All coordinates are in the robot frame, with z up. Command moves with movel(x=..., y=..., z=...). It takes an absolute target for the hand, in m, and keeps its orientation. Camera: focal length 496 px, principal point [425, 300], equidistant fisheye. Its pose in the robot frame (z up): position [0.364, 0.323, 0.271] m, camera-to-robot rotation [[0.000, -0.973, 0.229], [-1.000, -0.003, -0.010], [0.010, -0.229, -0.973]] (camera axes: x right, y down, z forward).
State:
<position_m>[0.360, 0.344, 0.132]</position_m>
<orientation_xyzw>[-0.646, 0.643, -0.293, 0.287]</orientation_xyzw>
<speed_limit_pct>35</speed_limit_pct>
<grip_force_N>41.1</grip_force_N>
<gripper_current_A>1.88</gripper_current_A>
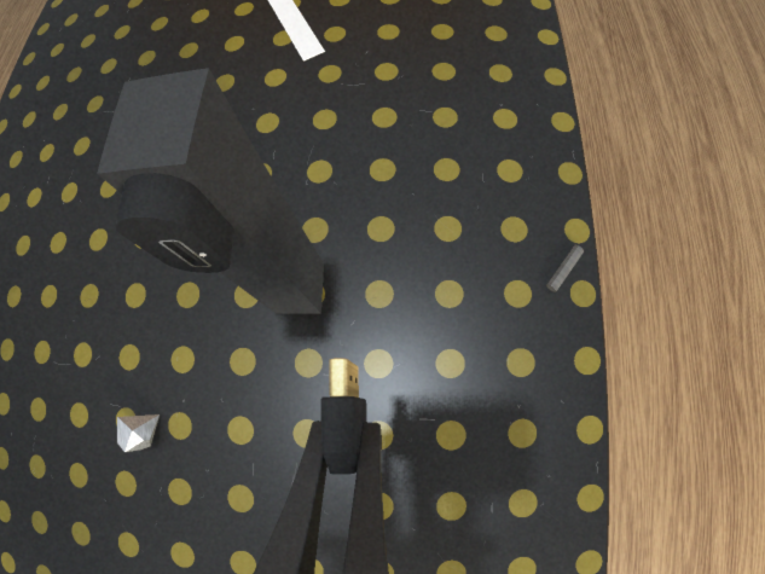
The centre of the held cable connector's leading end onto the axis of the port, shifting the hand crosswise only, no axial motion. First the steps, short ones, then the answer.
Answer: Now at [0.360, 0.344, 0.132]
Move by [0.000, 0.048, 0.010]
x: 0.360 + 0.000 = 0.360
y: 0.344 + 0.048 = 0.392
z: 0.132 + 0.010 = 0.142
So: movel(x=0.360, y=0.392, z=0.142)
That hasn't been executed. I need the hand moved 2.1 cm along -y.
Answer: movel(x=0.360, y=0.323, z=0.132)
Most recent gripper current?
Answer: 1.88 A
